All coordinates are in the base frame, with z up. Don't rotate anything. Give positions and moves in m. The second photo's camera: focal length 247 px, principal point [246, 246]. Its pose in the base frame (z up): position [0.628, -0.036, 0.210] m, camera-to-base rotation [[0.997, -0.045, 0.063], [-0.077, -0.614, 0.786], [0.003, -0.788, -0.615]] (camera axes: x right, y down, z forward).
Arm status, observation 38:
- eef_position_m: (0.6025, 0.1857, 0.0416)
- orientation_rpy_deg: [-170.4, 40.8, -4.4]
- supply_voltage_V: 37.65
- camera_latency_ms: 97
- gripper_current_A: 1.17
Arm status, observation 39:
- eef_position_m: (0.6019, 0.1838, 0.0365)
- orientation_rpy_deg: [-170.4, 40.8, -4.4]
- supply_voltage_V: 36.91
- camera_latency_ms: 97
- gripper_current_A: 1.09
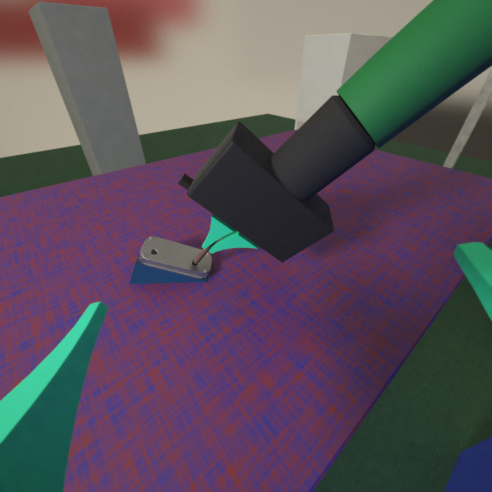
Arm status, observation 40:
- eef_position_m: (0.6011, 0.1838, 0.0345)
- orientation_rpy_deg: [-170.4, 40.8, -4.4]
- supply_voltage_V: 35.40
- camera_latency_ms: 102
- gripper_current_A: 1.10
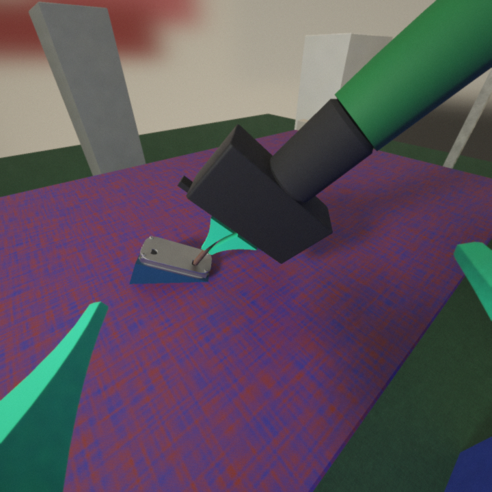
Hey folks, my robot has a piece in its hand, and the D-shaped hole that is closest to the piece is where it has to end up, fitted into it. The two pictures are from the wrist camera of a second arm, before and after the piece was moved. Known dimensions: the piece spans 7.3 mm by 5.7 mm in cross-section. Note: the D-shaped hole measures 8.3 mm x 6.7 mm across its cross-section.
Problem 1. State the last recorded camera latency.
102 ms
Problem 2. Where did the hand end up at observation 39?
(0.6019, 0.1838, 0.0365)
